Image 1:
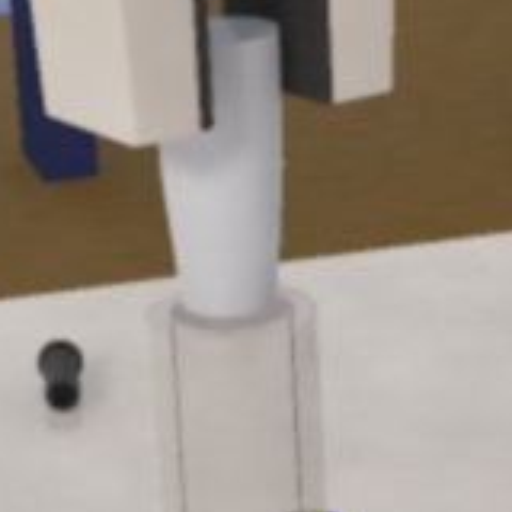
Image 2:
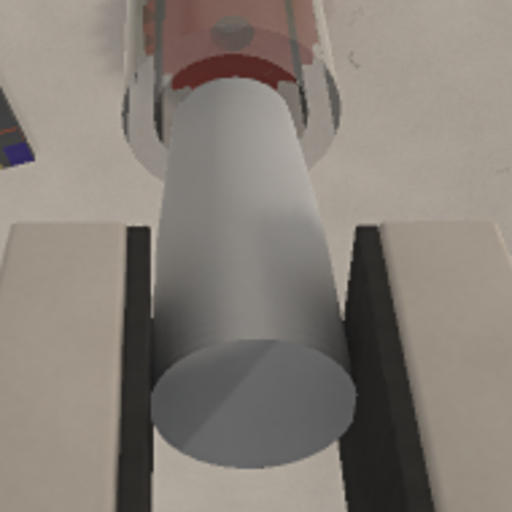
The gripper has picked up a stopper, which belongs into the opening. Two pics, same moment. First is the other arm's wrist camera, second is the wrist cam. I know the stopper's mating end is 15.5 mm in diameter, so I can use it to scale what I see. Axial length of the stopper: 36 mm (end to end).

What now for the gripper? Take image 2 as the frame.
It's lined up and straight, so guide it straight in.
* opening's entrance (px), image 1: (231, 309)
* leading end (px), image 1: (230, 300)
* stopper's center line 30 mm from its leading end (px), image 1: (216, 76)
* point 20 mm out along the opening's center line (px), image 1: (223, 162)
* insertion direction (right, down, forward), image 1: [0.04, 0.96, 0.28]
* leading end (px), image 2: (231, 125)
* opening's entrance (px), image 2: (230, 117)
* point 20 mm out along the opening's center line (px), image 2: (240, 253)
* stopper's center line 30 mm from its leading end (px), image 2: (248, 350)
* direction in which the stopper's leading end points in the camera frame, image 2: [0.01, -0.65, 0.76]
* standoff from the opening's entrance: 1.3 mm
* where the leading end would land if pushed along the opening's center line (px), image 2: (231, 117)
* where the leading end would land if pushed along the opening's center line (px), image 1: (230, 309)
